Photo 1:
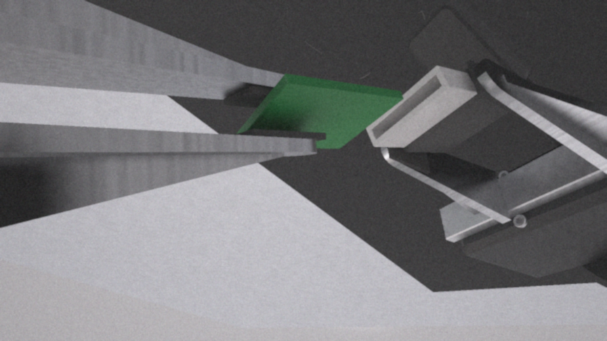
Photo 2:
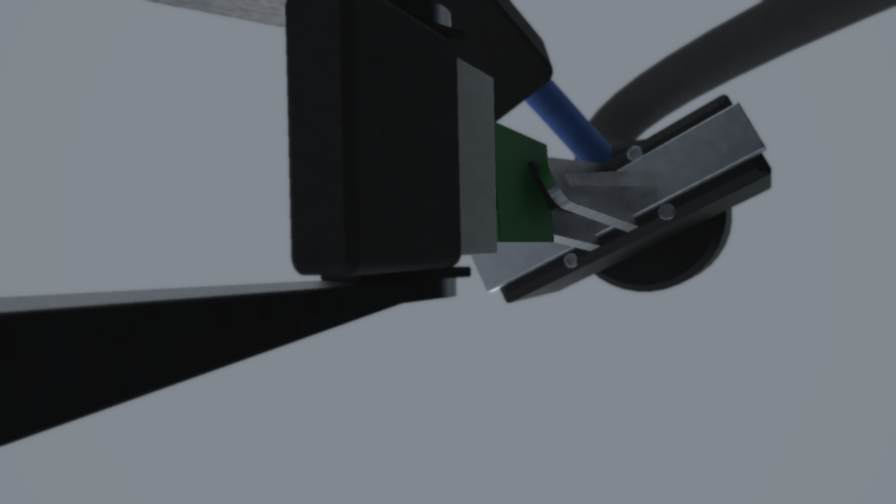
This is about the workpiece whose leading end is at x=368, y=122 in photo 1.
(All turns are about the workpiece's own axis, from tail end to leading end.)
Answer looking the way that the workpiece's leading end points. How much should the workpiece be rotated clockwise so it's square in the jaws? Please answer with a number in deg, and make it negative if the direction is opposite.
22

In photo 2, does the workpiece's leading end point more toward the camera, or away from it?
Toward

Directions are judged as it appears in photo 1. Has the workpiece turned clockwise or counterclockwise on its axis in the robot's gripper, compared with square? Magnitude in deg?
22° counterclockwise

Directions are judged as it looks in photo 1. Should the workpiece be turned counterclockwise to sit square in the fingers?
No
